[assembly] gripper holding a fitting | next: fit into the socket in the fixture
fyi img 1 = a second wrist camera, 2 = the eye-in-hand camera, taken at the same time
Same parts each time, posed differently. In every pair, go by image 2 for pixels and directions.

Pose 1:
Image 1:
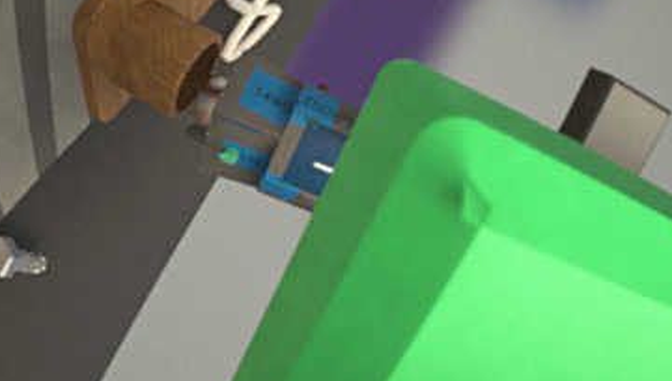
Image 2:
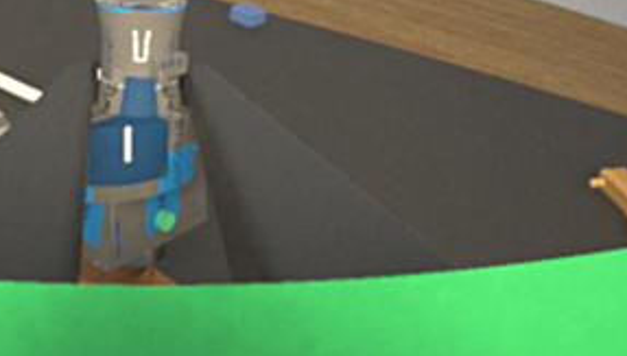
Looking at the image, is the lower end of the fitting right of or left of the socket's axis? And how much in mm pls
Right, 7.2 mm
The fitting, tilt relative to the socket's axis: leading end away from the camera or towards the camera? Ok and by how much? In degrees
Towards, 8 degrees
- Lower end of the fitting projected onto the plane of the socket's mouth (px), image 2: (131, 259)

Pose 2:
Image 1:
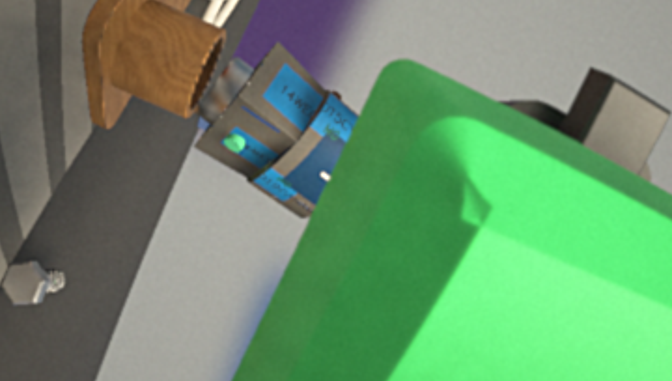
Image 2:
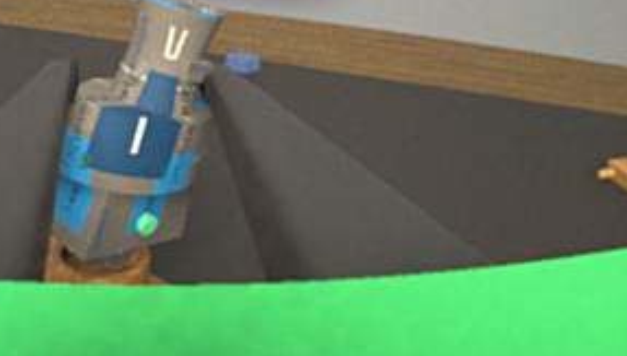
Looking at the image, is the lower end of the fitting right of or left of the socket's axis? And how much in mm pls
Right, 0.8 mm
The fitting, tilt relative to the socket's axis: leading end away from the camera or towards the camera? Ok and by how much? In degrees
Towards, 3 degrees
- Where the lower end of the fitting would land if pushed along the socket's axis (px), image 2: (102, 258)

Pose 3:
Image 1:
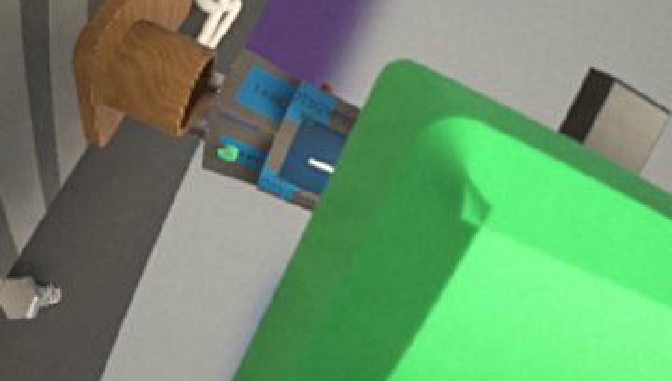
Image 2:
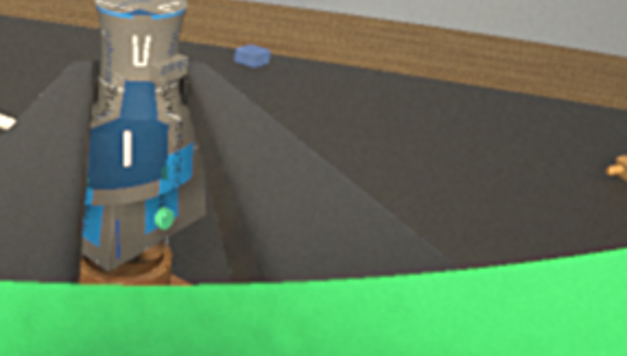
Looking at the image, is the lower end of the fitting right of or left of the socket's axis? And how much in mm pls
Right, 2.9 mm
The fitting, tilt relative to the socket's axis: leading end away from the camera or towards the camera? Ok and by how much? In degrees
Away, 3 degrees
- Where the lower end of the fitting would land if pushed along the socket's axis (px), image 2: (132, 247)

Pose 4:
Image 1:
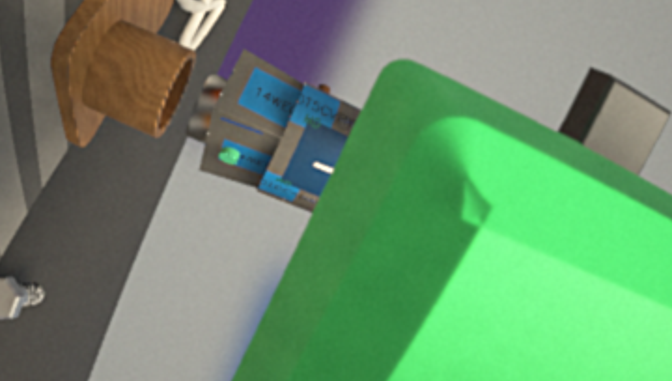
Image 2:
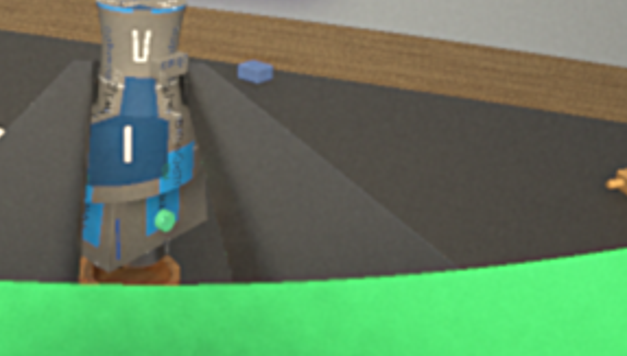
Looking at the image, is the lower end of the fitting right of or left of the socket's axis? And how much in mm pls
0.0 mm
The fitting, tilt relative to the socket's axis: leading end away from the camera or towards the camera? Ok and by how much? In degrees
0 degrees
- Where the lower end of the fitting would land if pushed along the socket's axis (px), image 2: (131, 270)

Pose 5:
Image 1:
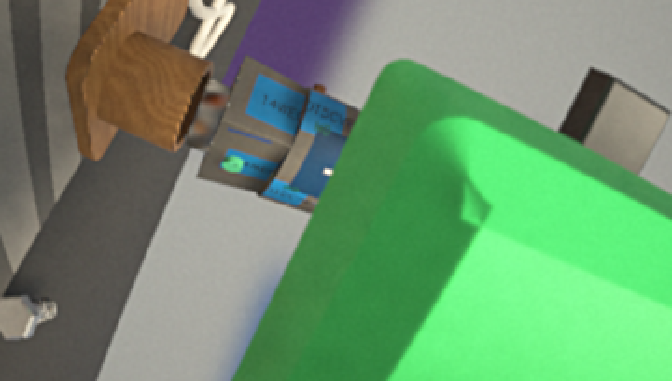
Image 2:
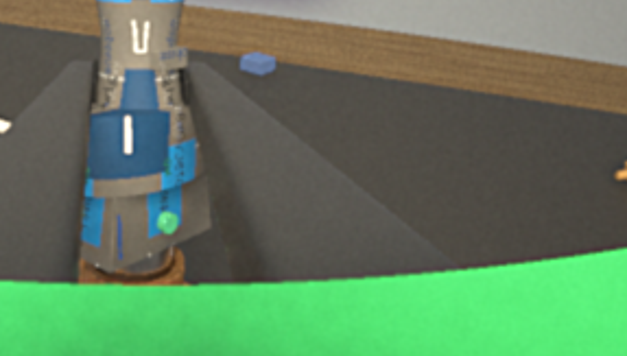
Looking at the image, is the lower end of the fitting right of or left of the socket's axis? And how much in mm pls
Right, 0.2 mm
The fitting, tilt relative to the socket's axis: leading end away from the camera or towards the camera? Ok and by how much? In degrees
Towards, 7 degrees
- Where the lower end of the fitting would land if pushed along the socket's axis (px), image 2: (134, 263)
